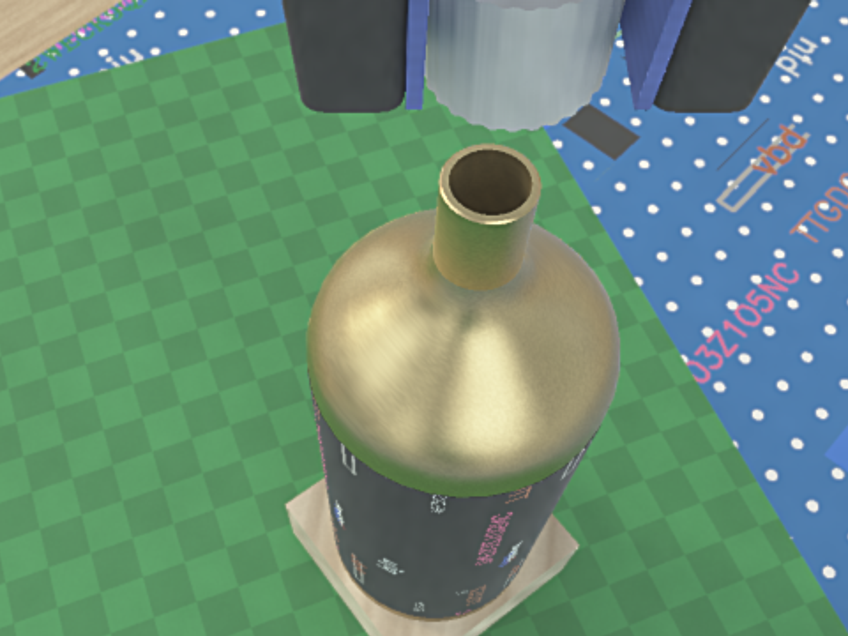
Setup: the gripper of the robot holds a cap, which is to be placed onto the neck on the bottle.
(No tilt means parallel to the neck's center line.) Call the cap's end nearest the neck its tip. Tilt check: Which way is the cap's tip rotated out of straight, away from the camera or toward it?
The tip is rotated 5° away from the camera.
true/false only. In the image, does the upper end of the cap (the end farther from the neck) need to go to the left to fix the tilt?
false
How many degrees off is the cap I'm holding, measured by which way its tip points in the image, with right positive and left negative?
2°
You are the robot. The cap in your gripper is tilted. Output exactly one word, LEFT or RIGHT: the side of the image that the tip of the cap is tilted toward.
RIGHT
